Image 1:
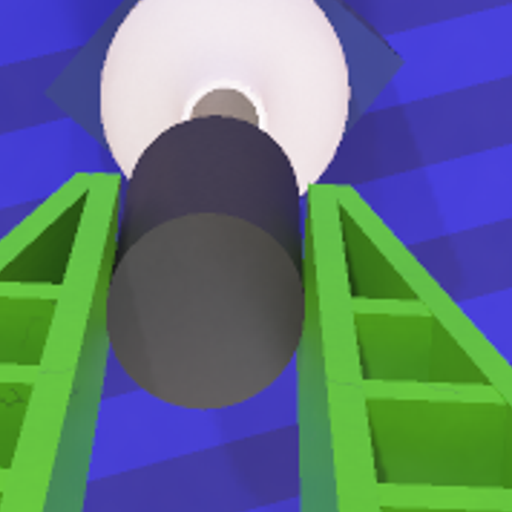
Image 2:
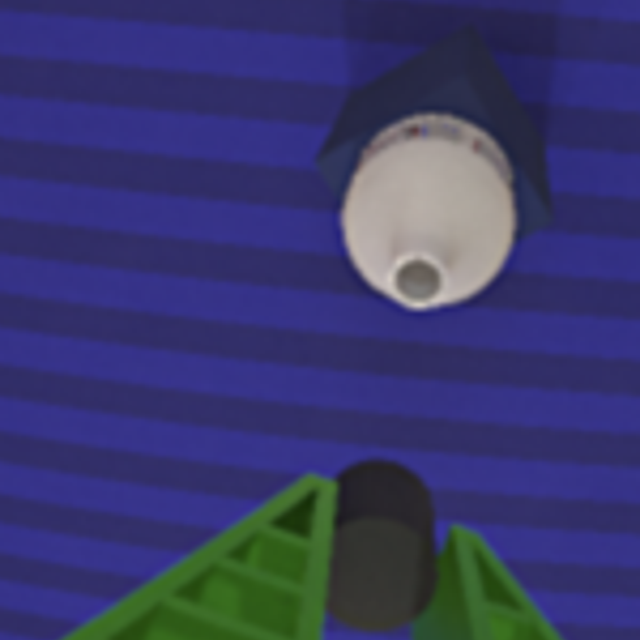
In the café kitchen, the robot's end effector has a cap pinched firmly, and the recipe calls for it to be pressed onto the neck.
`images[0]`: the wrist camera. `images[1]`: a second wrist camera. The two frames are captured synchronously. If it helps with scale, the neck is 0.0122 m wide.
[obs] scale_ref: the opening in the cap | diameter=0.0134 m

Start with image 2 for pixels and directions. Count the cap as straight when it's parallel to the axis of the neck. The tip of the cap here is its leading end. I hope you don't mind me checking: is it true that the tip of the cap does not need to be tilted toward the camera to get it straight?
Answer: No
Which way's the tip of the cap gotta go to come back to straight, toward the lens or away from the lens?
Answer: Toward
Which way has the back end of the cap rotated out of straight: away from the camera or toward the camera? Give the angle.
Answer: Toward the camera, 12°
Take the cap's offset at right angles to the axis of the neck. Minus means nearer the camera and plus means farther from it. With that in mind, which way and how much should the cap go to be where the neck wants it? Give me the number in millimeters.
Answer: -3.8 mm
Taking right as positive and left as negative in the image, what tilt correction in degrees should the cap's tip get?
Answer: 2°
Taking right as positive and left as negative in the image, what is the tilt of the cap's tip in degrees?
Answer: -2°
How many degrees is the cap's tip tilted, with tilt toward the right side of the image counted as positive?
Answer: -2°
